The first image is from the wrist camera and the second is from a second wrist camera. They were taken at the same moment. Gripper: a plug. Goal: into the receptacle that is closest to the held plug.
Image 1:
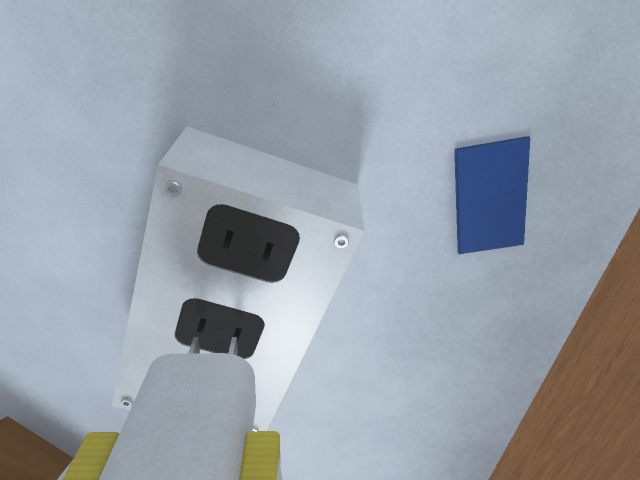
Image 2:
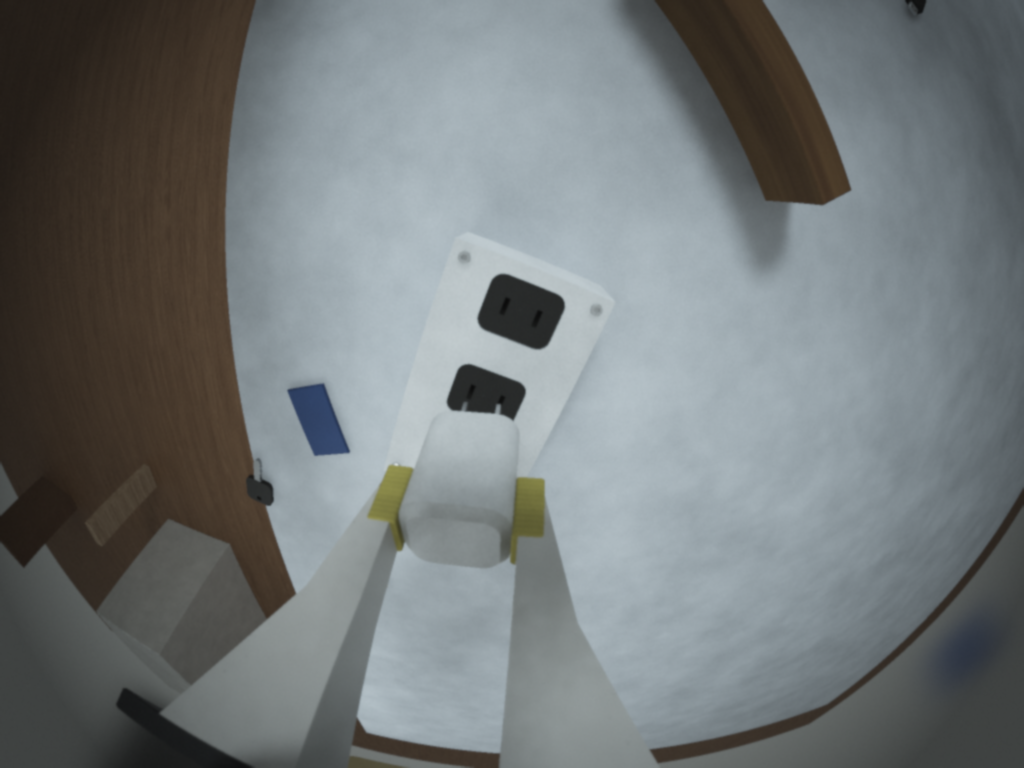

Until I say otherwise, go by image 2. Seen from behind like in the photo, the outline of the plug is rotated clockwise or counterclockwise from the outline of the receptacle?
counterclockwise
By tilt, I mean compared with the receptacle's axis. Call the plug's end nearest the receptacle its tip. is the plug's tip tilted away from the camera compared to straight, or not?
no
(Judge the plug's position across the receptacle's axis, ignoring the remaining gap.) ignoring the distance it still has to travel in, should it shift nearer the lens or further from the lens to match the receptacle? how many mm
nearer the lens, 1.3 mm
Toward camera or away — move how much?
1.3 mm toward the camera.
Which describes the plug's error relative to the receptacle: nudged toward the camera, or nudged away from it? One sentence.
It's nudged away from the camera.
